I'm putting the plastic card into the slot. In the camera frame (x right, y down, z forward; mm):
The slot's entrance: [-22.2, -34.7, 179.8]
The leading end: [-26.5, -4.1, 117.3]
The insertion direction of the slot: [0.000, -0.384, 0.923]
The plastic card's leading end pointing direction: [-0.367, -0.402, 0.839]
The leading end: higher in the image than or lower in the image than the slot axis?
lower

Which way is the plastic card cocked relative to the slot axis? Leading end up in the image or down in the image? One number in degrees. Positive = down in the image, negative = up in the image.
-3

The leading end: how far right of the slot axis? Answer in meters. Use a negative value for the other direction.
-0.004

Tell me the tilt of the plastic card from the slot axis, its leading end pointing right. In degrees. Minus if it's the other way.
-22
